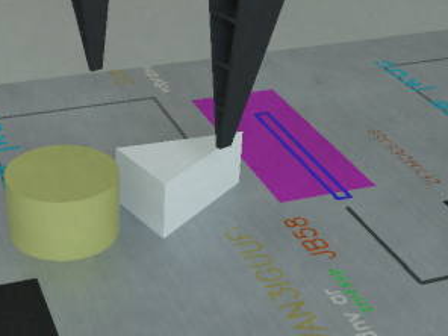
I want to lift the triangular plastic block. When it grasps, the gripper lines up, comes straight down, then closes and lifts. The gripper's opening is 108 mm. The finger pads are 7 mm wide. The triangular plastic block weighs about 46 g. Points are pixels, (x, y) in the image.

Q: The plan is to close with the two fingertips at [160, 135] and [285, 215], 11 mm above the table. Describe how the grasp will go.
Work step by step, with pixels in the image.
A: Way in: clear.
The fingers overlap it by 21 mm from their tips.
Width at the pads: 13 mm
Once gripped, the pads press on it about 20° from head-on.
Weight: about 46 g
Center of mass: [174, 180], 30 mm horizontally from the middle of where it's gripped
The pads can hold that.
Answer: It's held firmly, and lifts cleanly.
